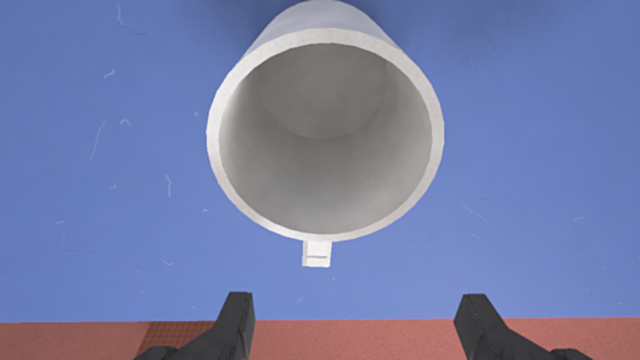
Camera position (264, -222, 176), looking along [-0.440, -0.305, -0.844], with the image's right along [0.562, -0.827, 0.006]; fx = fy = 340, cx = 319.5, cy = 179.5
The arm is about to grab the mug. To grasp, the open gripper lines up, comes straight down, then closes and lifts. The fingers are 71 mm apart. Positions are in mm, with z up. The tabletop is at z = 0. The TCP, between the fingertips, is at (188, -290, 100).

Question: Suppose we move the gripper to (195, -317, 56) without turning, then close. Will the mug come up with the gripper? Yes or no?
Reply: No
